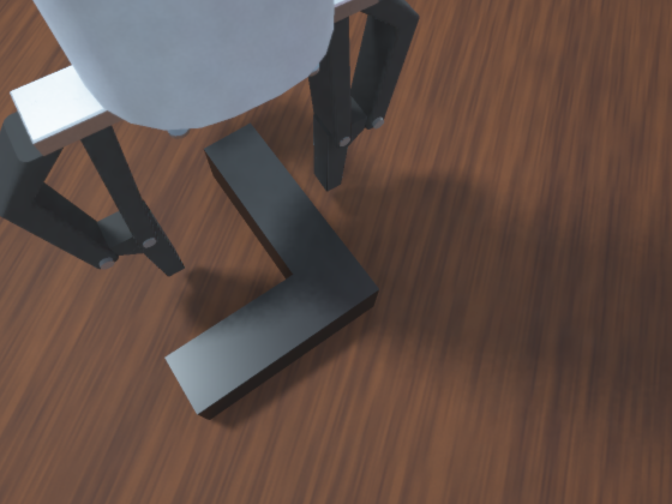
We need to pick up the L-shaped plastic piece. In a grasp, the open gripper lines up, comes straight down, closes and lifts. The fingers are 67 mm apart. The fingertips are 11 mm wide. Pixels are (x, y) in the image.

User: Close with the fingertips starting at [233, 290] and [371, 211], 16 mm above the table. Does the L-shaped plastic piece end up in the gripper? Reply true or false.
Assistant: true
